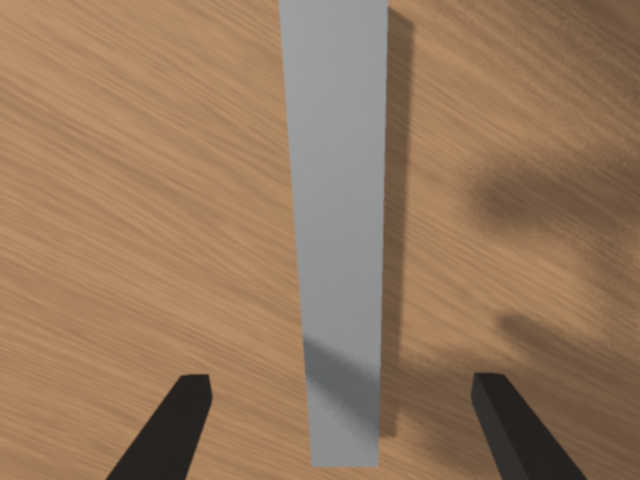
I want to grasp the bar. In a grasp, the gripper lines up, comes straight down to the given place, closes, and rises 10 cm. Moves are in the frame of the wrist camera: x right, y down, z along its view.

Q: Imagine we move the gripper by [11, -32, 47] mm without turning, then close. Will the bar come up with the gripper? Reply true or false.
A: true
